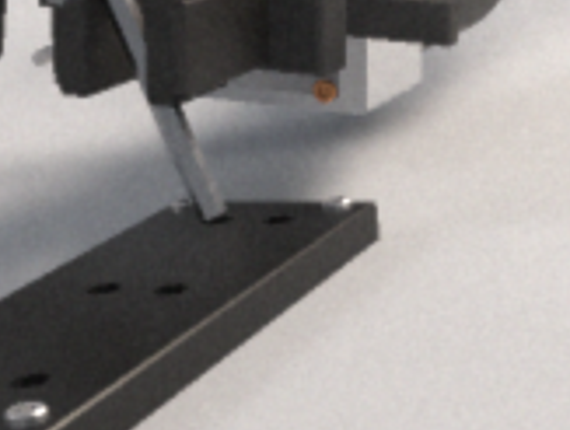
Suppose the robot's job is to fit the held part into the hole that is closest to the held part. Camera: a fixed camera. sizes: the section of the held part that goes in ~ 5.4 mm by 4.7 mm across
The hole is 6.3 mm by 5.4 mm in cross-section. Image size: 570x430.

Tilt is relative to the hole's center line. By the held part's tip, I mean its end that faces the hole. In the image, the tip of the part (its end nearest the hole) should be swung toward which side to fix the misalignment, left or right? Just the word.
left
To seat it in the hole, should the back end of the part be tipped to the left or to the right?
right
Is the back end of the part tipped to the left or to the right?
left
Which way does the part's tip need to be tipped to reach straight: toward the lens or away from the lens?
Away from the lens, by 9°.
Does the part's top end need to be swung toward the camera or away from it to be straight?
The top end needs to be swung toward the camera.
